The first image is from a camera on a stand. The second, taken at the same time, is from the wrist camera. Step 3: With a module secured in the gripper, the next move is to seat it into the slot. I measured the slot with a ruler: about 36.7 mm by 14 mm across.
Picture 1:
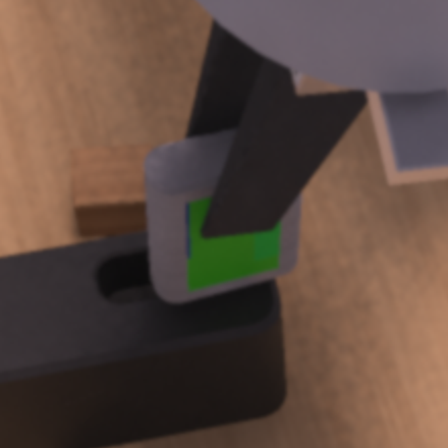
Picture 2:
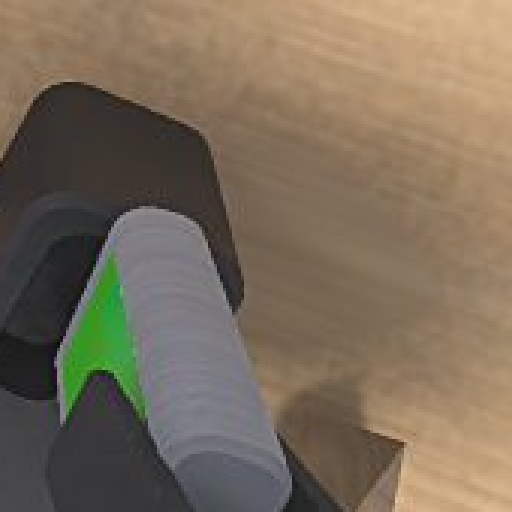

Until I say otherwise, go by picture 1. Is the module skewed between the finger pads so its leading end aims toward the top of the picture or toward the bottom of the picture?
Down

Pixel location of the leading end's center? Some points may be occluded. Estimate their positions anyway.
[225, 268]

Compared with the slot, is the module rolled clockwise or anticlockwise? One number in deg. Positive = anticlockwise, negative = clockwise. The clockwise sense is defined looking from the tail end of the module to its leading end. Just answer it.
7

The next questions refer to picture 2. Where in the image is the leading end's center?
[125, 301]

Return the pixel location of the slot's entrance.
[58, 325]

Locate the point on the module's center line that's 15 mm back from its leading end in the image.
[139, 367]

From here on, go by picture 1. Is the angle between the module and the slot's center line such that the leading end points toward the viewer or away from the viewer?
Away

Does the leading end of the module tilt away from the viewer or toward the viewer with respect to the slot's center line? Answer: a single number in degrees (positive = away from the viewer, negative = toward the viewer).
3

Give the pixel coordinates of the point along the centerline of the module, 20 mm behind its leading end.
[225, 222]

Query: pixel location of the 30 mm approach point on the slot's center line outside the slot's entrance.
[159, 193]

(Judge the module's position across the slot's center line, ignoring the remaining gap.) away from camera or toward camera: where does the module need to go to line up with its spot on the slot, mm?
away from camera, 4.3 mm

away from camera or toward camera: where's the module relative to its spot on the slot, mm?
toward camera, 4.3 mm

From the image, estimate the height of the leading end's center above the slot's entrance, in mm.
3.5

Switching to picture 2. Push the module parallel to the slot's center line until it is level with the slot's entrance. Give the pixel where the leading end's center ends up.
[124, 287]

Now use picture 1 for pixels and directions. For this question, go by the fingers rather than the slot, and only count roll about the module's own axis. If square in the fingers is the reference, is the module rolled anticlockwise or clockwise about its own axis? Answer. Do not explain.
Anticlockwise

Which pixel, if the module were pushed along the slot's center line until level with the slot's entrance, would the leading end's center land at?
[225, 276]

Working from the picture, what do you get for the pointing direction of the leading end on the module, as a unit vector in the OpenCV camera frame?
[-0.09, 0.36, 0.93]

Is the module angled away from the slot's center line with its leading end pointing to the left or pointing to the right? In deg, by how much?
3° left

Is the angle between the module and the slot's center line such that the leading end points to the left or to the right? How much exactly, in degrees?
3° left

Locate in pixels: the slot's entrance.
[171, 268]
